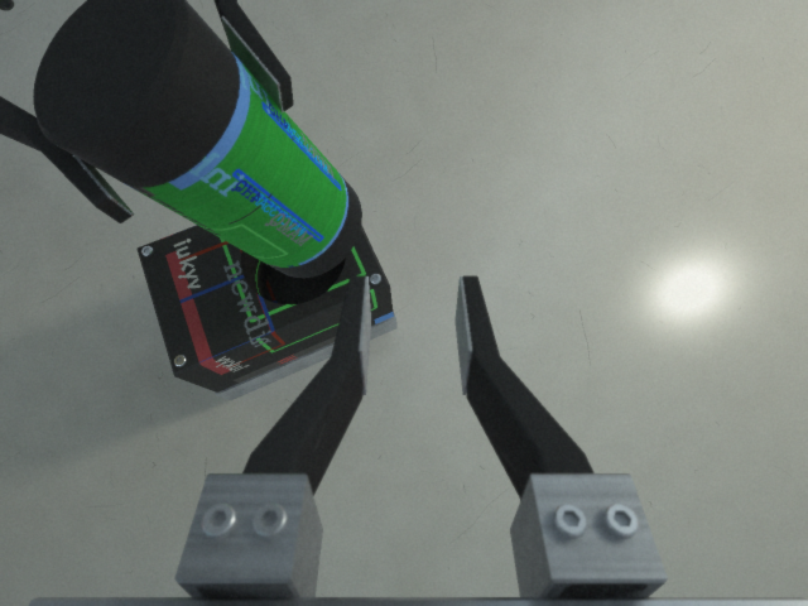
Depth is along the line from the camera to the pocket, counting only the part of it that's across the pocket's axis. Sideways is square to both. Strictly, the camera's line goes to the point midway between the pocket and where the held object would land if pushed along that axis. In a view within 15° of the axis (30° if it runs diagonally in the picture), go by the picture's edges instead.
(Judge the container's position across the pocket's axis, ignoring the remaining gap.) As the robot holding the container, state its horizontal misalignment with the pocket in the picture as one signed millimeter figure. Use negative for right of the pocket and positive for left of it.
-14 mm
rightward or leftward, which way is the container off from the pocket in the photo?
rightward
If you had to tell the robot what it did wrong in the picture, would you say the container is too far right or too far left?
I'd say it's too far right.
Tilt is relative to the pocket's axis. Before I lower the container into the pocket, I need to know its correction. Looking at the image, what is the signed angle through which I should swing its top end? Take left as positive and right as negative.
-17°
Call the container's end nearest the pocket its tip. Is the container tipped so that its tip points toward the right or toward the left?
Its tip points toward the right.
